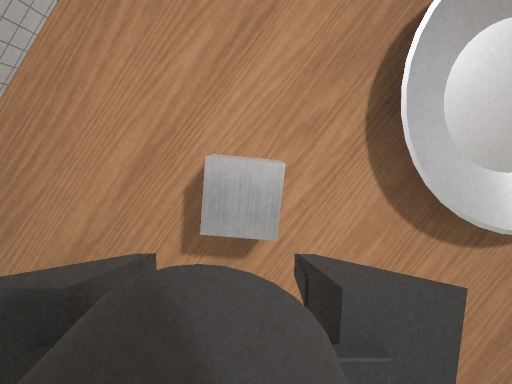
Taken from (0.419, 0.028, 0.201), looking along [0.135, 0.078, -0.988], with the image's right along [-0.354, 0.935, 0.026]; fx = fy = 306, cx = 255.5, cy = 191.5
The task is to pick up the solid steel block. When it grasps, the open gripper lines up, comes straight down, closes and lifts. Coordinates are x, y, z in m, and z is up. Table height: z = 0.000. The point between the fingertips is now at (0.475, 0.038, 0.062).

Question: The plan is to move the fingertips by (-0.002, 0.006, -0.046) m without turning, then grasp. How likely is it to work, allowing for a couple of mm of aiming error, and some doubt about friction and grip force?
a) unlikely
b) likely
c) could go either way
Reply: c

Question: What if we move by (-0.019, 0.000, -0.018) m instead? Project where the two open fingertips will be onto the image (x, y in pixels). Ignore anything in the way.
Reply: (178, 218) and (302, 219)

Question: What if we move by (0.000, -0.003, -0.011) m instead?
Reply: (158, 253) and (286, 254)
